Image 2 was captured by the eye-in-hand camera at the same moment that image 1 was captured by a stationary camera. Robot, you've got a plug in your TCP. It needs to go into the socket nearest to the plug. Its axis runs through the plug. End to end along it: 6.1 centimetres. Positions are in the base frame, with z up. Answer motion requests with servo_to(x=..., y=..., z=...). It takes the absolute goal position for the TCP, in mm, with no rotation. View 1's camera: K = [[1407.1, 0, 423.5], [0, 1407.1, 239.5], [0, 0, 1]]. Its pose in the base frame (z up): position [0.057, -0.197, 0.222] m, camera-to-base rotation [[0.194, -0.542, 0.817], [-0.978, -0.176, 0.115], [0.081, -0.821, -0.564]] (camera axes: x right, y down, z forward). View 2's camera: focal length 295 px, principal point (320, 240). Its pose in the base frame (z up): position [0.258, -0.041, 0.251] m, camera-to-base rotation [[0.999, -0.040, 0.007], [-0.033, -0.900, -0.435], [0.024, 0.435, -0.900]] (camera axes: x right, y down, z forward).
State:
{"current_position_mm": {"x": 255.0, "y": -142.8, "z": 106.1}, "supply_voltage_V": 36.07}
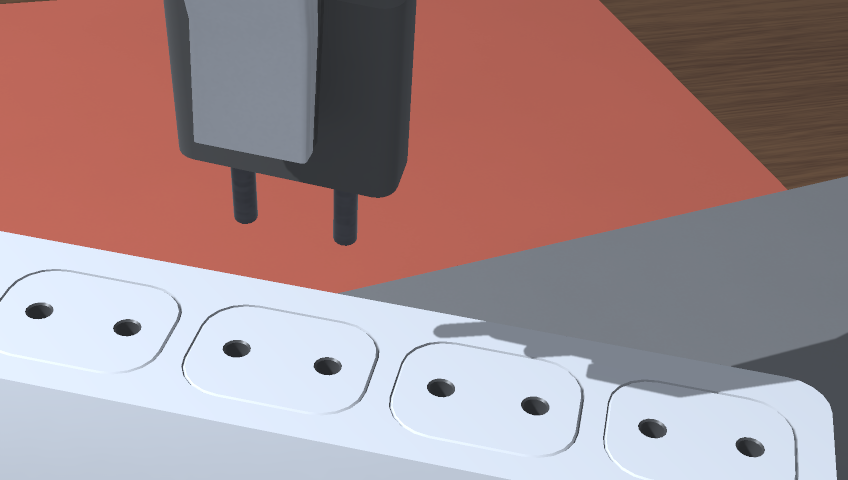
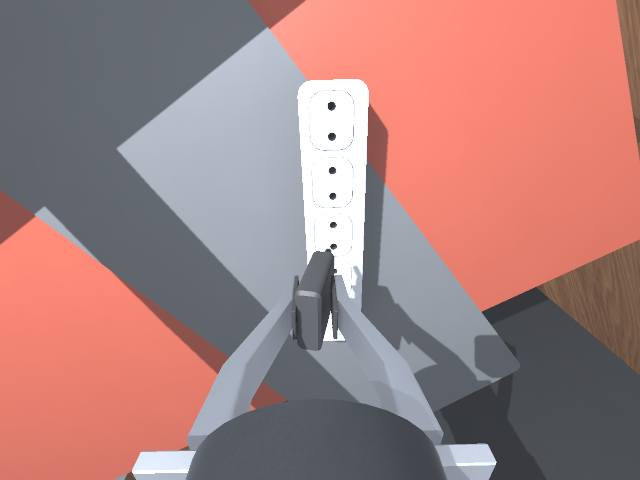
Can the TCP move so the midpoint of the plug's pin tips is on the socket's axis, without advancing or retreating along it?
servo_to(x=260.8, y=-139.5, z=106.1)
